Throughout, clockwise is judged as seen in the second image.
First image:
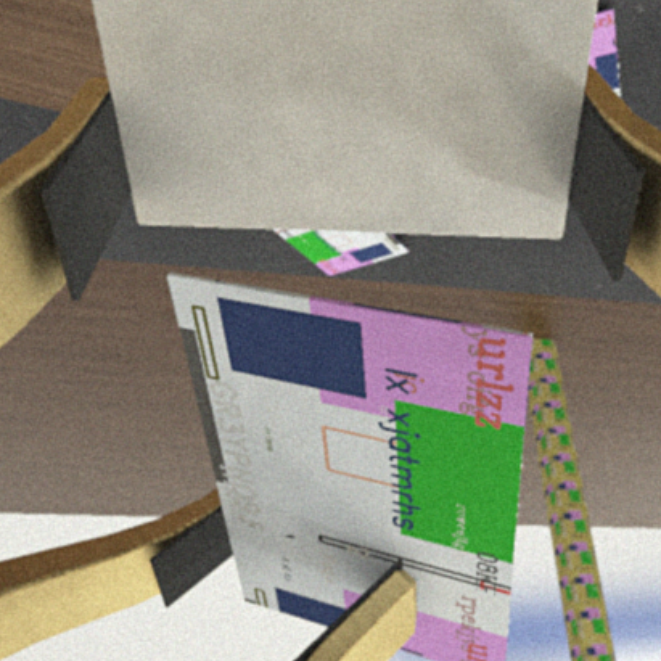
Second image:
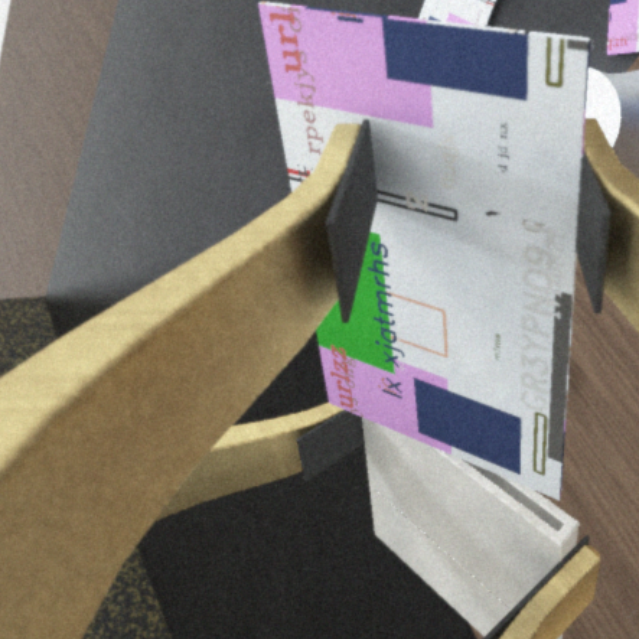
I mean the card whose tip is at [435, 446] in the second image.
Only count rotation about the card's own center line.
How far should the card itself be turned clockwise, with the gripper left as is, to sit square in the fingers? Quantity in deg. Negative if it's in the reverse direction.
-29
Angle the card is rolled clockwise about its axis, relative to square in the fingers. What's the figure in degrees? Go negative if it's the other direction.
+29
